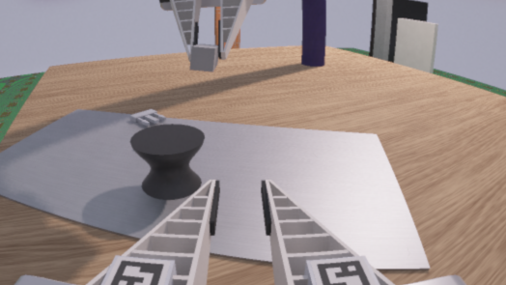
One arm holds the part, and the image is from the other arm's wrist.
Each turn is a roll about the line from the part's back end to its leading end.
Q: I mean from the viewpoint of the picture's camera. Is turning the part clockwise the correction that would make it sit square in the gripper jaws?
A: No
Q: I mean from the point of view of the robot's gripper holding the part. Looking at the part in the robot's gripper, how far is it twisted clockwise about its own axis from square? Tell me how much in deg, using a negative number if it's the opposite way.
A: -9
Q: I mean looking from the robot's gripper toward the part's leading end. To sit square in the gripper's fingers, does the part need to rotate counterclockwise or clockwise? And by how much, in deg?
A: 9° clockwise
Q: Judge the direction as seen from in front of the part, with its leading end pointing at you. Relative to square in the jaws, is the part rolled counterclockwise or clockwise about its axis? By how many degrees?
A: 9° clockwise
